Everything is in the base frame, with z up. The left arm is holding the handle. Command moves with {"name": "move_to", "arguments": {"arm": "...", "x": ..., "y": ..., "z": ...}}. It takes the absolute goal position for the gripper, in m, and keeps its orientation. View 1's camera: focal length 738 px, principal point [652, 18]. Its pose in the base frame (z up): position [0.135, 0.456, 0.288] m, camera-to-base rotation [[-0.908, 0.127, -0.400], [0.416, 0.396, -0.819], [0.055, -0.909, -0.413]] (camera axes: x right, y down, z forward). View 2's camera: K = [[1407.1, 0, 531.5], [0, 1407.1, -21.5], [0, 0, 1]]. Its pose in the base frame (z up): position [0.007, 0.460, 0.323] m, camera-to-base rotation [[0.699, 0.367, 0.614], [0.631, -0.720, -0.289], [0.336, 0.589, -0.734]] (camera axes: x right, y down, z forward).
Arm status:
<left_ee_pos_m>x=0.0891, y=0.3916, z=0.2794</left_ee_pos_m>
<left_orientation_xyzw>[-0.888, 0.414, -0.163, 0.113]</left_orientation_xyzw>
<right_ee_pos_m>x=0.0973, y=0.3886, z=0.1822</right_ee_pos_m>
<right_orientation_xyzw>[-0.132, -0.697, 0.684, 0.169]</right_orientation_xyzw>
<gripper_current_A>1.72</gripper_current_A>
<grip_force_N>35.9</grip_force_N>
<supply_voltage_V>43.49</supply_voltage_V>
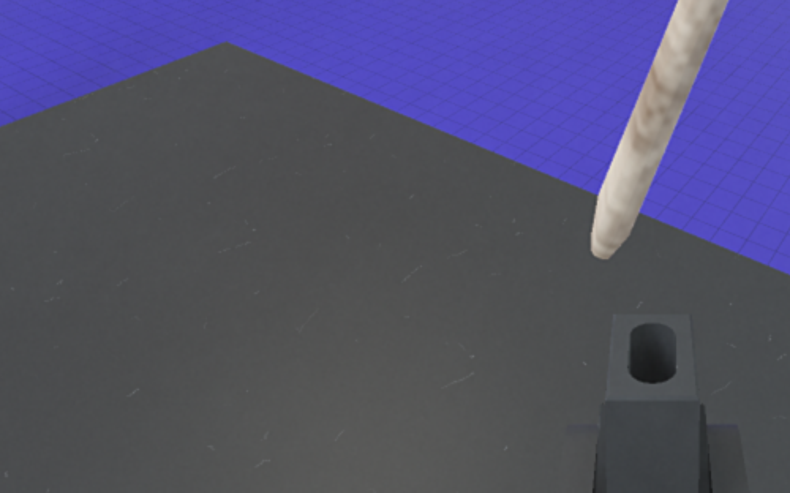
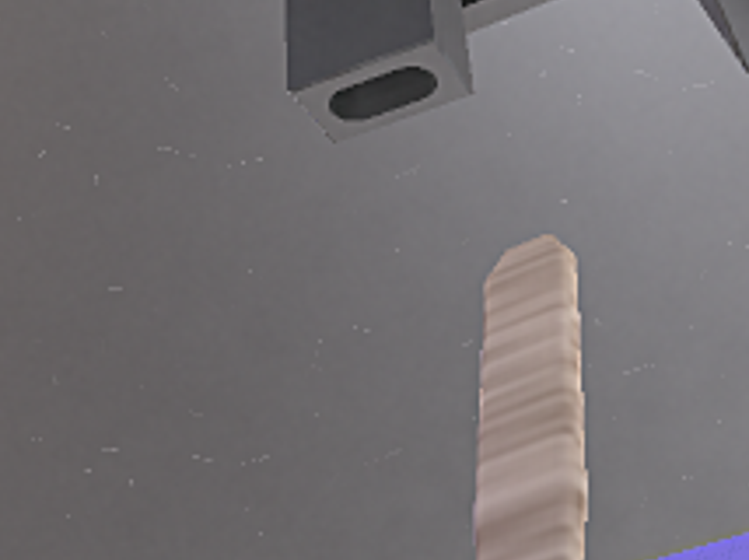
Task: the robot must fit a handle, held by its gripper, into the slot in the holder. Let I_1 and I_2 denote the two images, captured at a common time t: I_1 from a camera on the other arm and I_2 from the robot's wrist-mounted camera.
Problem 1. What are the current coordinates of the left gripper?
x=0.0891, y=0.3916, z=0.2794
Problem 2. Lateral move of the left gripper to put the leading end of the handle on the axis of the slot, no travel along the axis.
{"name": "move_to", "arguments": {"arm": "left", "x": 0.0784, "y": 0.3827, "z": 0.2767}}
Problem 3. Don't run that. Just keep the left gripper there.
{"name": "move_to", "arguments": {"arm": "left", "x": 0.0891, "y": 0.3916, "z": 0.2794}}
